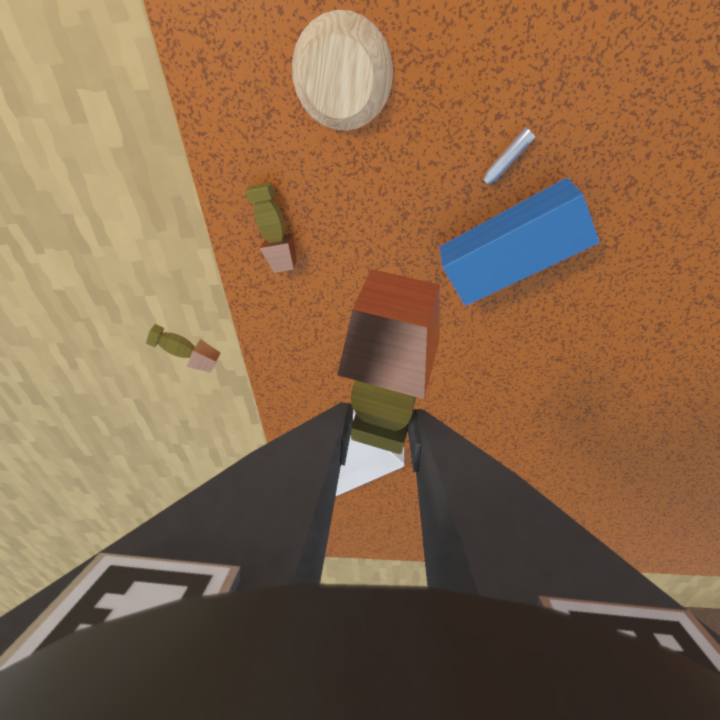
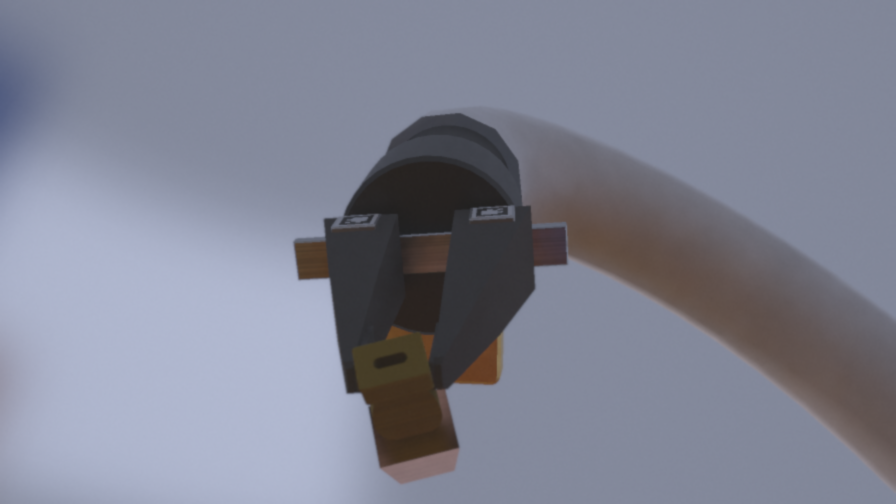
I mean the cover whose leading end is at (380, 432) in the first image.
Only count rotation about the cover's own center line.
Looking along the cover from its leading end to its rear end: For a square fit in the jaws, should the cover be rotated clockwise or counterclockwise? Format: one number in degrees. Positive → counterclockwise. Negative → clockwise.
-13

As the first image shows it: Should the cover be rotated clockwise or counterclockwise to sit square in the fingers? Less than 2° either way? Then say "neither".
Counterclockwise

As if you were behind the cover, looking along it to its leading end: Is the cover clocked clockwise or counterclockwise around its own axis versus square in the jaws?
Clockwise

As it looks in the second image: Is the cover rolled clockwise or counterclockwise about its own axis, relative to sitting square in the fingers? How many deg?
Counterclockwise, 13°
